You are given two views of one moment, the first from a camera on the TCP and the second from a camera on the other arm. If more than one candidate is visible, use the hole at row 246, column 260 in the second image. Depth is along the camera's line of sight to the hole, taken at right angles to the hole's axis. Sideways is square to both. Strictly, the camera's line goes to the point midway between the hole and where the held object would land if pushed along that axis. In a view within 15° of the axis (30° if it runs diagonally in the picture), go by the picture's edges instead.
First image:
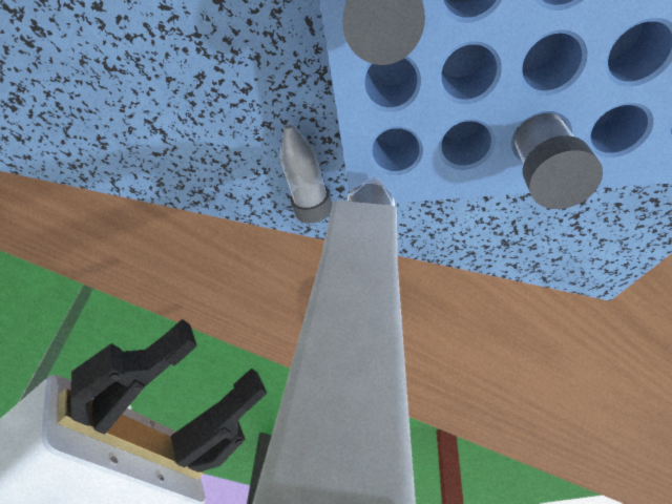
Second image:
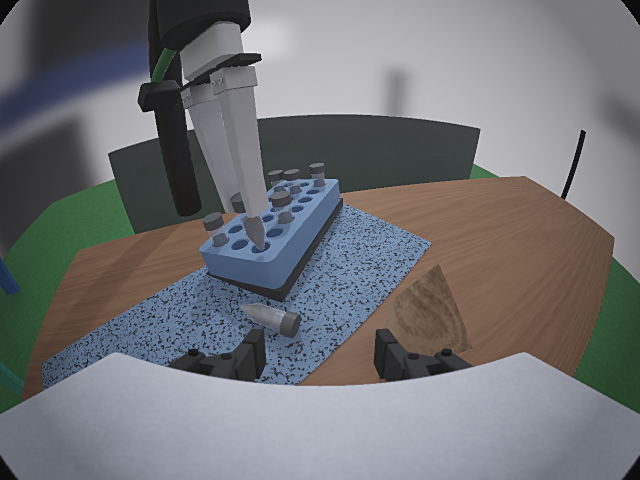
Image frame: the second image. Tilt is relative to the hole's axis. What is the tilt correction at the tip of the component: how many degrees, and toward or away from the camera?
2° toward the camera

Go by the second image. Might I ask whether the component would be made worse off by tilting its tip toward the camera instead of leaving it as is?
No

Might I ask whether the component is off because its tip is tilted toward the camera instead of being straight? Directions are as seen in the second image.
No

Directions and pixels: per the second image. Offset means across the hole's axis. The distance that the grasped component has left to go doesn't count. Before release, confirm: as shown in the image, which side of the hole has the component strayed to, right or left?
Right

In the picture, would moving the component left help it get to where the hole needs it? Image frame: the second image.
Yes

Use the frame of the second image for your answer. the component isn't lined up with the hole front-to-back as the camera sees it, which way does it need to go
back, away from the camera

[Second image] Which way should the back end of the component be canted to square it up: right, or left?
It should be canted right.

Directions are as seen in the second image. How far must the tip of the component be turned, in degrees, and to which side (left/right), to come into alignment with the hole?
2 degrees, left
